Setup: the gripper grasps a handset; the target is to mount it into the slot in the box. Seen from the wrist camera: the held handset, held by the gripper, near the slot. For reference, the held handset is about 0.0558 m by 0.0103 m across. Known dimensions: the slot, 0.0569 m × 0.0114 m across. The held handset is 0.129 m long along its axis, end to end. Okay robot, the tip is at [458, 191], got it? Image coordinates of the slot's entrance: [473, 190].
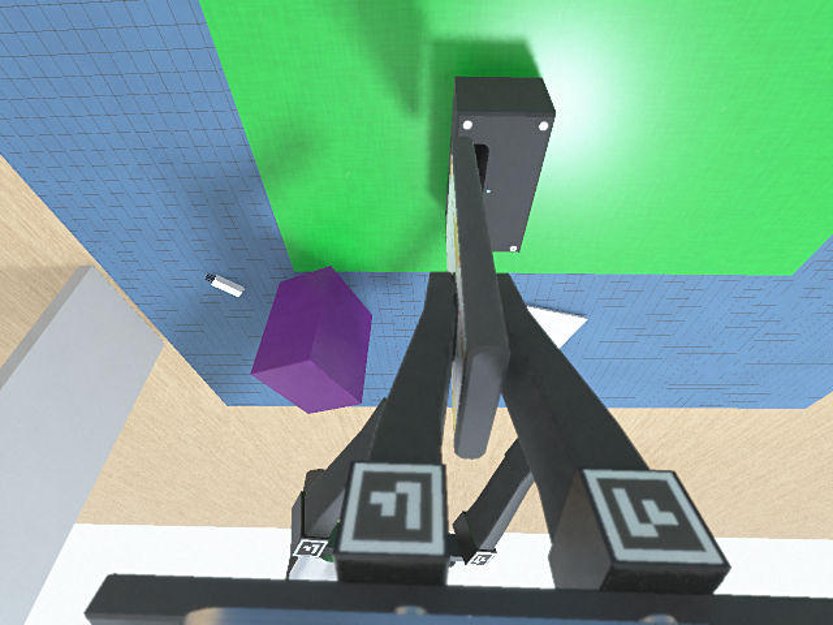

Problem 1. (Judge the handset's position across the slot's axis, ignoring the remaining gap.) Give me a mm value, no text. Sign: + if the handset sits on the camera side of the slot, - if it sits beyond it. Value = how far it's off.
18.1

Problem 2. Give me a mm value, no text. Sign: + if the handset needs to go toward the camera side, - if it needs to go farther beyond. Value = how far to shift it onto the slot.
-18.1

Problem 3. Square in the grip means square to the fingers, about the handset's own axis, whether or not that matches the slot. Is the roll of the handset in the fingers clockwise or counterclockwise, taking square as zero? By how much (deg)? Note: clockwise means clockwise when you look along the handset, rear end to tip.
0 degrees

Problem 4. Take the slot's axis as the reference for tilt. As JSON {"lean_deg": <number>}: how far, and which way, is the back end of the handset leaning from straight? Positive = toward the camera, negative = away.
{"lean_deg": 7}

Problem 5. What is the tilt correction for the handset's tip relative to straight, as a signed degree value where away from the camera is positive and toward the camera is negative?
-7°

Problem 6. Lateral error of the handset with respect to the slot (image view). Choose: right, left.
Left
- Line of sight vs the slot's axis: 35 degrees
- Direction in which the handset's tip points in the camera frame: [0.03, -0.70, 0.72]
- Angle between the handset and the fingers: 12 degrees
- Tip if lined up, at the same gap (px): [476, 218]
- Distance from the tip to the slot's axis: 19.8 mm
